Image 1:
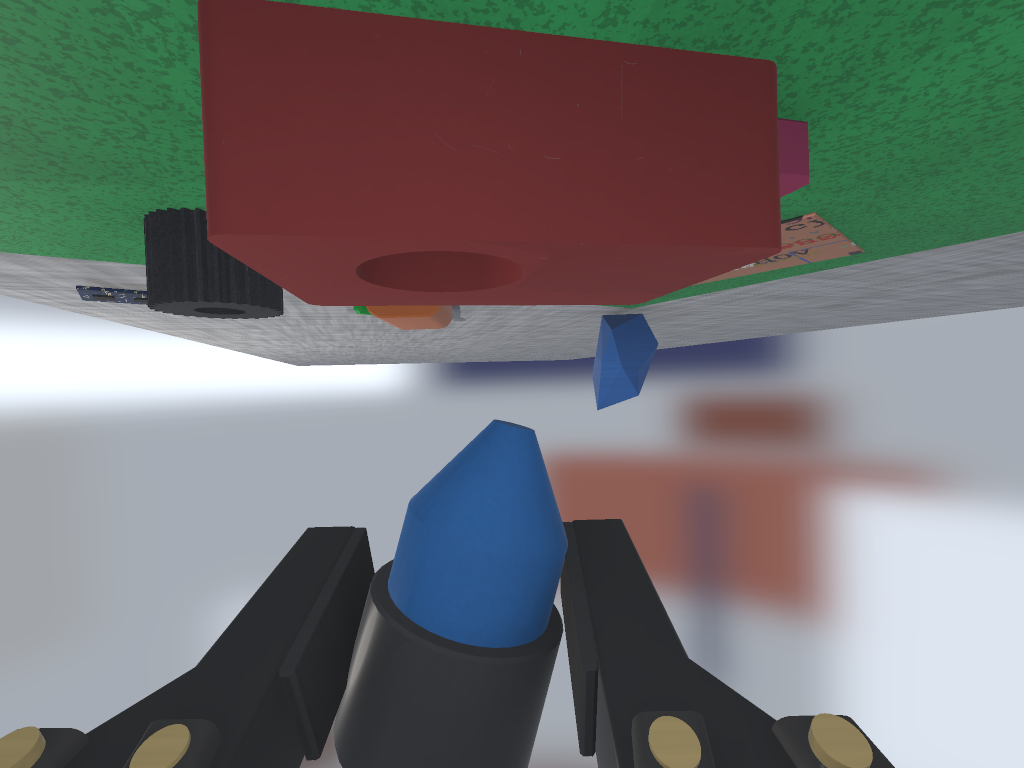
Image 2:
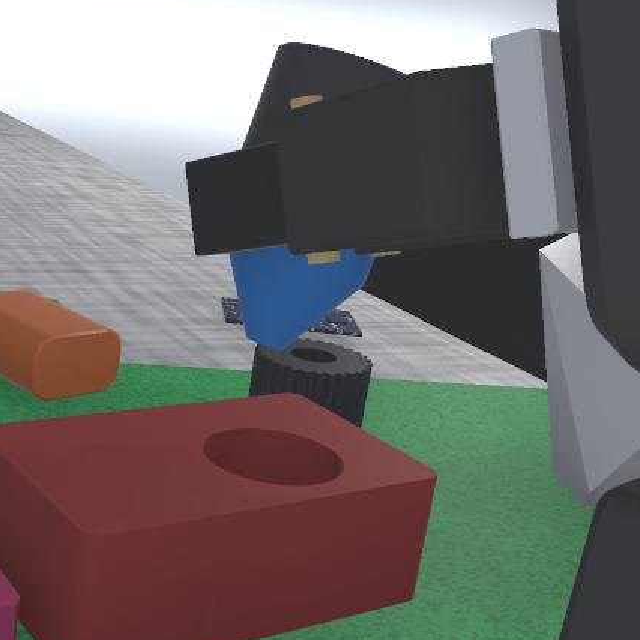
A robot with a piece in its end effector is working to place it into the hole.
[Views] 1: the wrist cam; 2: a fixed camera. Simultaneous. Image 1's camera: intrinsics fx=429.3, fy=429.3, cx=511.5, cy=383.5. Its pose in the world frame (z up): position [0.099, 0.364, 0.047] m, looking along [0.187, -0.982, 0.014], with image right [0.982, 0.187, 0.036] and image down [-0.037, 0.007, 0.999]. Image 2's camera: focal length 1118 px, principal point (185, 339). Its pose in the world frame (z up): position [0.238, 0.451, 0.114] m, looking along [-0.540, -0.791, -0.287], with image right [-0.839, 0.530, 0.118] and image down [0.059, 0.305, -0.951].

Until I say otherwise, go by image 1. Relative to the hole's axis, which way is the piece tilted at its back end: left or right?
left

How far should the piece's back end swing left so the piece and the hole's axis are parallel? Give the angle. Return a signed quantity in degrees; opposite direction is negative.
-17

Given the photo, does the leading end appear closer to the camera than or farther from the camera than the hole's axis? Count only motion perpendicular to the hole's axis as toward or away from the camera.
closer

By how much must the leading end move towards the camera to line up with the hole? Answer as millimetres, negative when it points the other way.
-4.1

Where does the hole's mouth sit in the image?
(442, 275)

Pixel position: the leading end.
(514, 425)

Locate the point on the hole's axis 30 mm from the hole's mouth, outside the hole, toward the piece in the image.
(449, 446)

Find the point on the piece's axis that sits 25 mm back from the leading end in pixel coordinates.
(476, 569)

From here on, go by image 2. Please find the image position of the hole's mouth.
(273, 455)

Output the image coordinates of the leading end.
(264, 343)

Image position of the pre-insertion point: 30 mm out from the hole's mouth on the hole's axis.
(294, 313)

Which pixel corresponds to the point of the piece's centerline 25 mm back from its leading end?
(310, 216)

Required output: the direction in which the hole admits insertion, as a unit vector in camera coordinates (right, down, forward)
[-0.12, 0.95, 0.29]

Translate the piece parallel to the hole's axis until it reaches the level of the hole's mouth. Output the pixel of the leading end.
(245, 472)

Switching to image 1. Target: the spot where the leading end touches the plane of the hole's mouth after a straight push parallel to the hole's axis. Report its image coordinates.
(508, 268)

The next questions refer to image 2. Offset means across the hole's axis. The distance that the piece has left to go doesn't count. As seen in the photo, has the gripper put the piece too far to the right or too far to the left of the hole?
It has put it too far to the left.

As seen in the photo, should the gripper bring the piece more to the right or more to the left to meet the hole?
It should bring it more to the right.

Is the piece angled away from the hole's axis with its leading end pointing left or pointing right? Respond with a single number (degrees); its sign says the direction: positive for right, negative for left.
-12

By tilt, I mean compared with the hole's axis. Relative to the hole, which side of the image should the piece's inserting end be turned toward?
Right
